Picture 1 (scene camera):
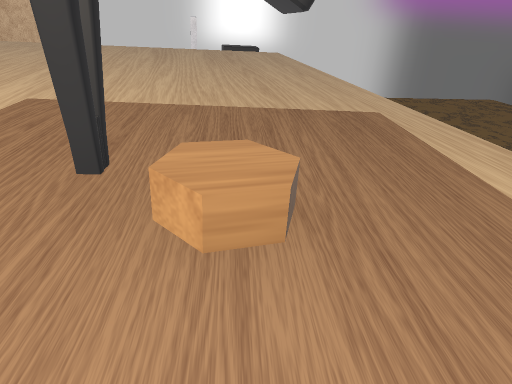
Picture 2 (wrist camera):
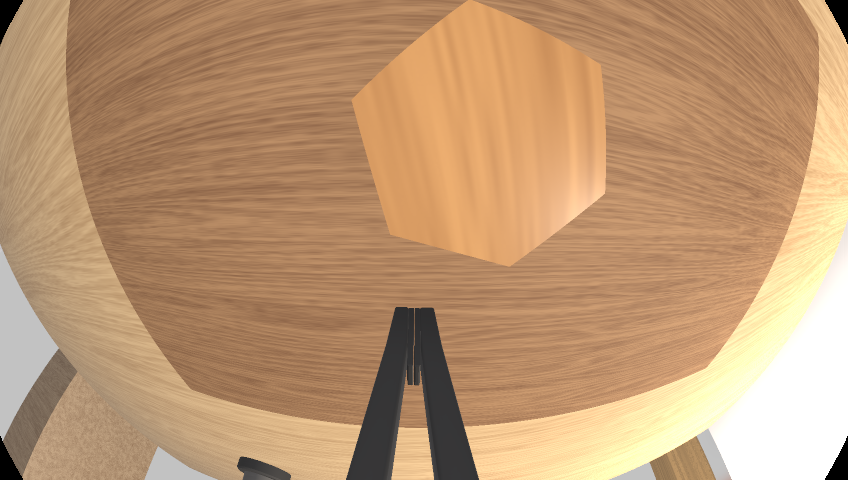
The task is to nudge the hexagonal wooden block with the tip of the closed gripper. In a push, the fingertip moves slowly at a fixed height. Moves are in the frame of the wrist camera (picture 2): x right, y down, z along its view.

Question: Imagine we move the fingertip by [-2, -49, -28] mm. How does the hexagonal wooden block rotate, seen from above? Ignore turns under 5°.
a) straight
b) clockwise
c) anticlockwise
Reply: b

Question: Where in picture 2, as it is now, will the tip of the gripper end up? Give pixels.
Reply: [406, 185]

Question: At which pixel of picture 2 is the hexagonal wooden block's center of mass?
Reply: [485, 136]
